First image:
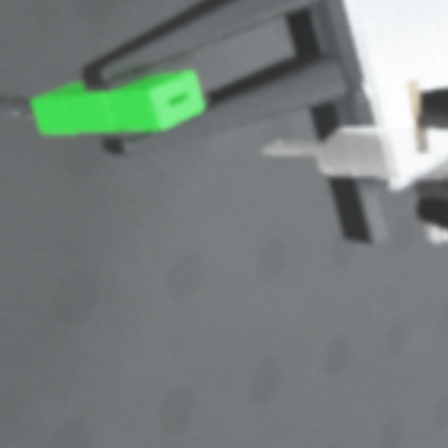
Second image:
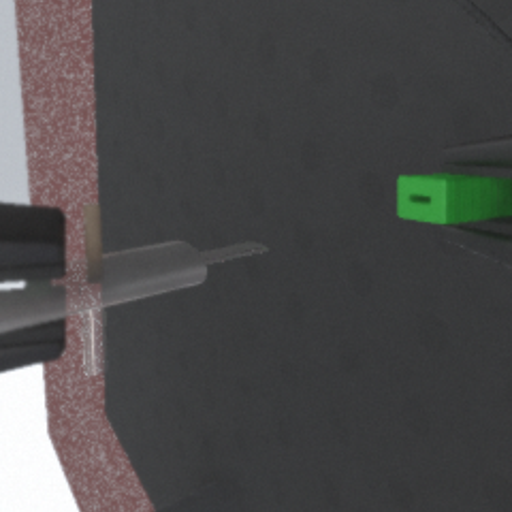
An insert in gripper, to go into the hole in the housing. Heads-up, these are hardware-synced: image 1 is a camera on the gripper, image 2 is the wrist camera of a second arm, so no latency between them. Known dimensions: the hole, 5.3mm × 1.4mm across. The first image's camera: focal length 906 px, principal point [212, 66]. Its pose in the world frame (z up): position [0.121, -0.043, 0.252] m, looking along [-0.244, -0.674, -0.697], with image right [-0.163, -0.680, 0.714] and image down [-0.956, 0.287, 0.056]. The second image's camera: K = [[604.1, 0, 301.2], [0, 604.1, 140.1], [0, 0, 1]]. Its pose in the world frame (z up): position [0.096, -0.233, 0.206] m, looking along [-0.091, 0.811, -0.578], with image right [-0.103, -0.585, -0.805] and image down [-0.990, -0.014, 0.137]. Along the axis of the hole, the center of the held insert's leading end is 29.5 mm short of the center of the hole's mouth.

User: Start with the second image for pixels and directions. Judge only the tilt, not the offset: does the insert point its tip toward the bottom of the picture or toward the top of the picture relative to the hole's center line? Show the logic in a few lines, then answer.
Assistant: Tip at [259, 246]
30 mm back along its center line: [82, 284]
If it were straight, that would be at [77, 268]
The difference has a component of 16.3 px toward the bottom of the picture
At about 7.3 px/mm, that's 16.3 / 7.3 = 2.2 mm
Its rear end leans asin(2.2 / 30) = 4° that way, so its tip points toward the top of the picture
So: up
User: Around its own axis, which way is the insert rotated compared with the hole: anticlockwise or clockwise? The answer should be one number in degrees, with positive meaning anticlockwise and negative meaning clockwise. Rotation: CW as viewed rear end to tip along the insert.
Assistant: -3
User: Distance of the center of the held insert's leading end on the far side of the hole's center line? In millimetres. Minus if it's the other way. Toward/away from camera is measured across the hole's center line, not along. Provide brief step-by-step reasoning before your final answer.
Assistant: The second image: tip at [259, 246], hole at [419, 199]
The first image: tip at [270, 147], hole at [178, 99]
Let g be the gap along the axis, d the offset away from the second image's camera, and s the offset downward in the second image
s ≈ 5.3 mm
In the second image it looks 27.3 mm out along the axis: 0.69 g + 0.73 d - 0.02 s = 27.3
In the first image it looks 14.5 mm out along the axis: 0.66 g - 0.68 d + 0.33 s = 14.5
Solving: g = 29.4 mm, d = 9.8 mm
So: 9.8
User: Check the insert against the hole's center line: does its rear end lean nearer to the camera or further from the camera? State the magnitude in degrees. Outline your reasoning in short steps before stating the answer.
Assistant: If it were straight, the insert would be seen about 59° from end-on
It's seen about 56° from end-on
Its rear end leans 59 - 56 = 3° nearer to the camera, so its tip points further from the camera
So: nearer, 3 degrees
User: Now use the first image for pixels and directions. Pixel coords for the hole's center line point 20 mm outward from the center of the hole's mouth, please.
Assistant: [252, 93]
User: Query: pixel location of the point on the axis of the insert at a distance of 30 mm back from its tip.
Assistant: [434, 154]
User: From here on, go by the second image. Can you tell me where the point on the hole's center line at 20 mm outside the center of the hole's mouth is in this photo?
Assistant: [336, 206]
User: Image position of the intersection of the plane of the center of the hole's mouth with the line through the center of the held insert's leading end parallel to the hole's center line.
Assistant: [386, 230]
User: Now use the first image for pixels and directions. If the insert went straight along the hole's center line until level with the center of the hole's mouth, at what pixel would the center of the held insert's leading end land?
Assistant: [155, 149]
